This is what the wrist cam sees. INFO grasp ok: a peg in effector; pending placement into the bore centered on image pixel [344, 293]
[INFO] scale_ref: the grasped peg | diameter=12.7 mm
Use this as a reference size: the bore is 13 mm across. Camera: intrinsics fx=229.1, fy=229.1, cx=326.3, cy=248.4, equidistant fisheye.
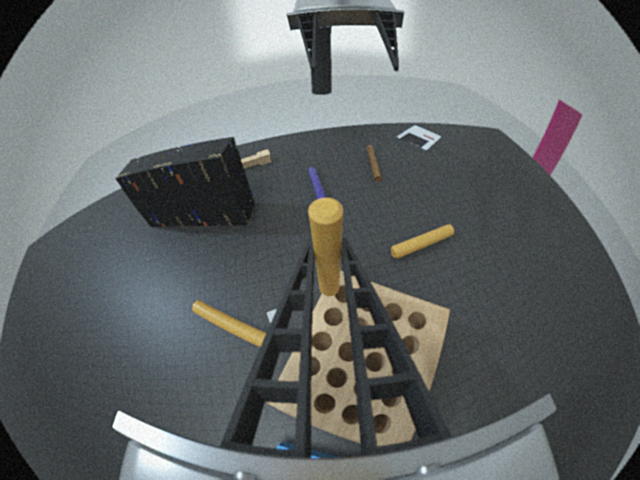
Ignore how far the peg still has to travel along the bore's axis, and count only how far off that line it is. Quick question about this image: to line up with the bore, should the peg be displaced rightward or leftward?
It should be displaced rightward.

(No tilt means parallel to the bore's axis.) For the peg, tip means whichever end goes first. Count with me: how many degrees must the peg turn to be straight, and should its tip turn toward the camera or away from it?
3.0 degrees, toward the camera.

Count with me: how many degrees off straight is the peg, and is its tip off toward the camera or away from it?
3.0 degrees, away from the camera.

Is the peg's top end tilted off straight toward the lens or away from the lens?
Toward the lens, 3.0 degrees.
